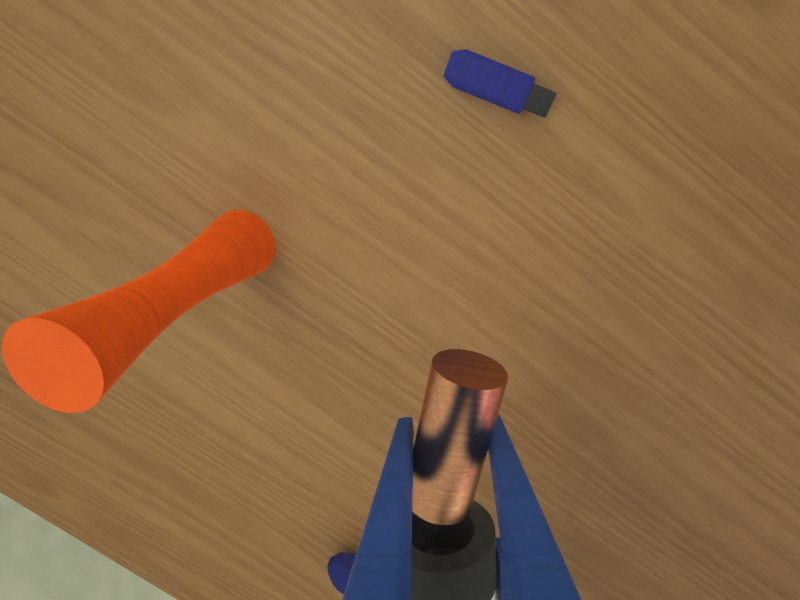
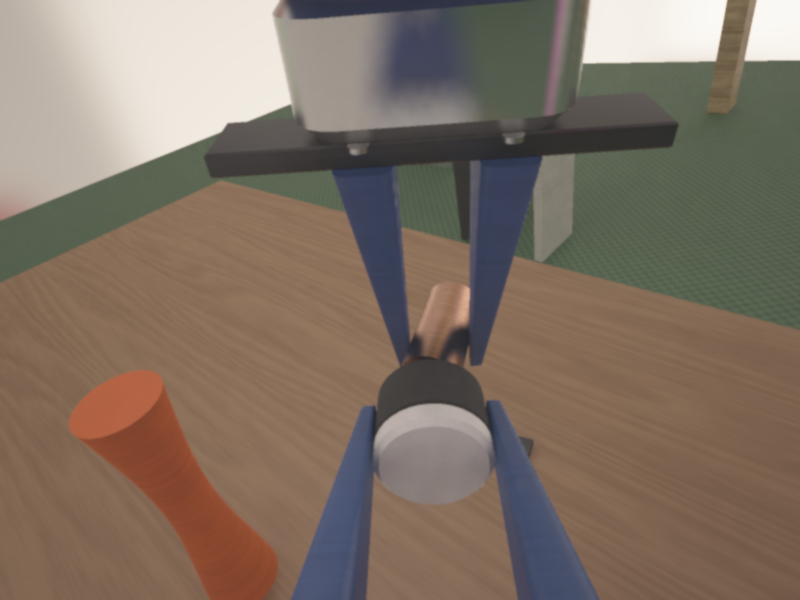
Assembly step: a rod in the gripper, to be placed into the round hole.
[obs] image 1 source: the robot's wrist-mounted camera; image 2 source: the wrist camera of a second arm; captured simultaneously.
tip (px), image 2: [429, 379]
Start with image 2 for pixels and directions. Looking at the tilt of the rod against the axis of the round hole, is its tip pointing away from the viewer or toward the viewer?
away
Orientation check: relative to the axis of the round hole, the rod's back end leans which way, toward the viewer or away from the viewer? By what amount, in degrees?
toward, 5 deg
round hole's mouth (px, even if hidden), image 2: [430, 401]
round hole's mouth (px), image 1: [440, 528]
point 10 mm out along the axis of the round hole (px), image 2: [429, 379]
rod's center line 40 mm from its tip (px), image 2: [451, 304]
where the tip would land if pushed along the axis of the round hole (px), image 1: [440, 528]
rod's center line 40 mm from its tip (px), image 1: [468, 372]
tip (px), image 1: [437, 497]
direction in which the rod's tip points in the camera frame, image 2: [-0.26, 0.57, -0.78]
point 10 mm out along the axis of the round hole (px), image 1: [437, 498]
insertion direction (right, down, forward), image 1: [0.08, 0.96, 0.28]
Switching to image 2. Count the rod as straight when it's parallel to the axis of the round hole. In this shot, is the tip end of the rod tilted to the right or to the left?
It's tilted to the left.
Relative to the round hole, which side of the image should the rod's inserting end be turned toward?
Right
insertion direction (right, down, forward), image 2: [-0.02, 0.49, -0.87]
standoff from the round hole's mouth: 10 mm
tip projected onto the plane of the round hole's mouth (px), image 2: [430, 401]
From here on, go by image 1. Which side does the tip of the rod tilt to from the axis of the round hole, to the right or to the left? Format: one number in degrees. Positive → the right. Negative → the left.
-14
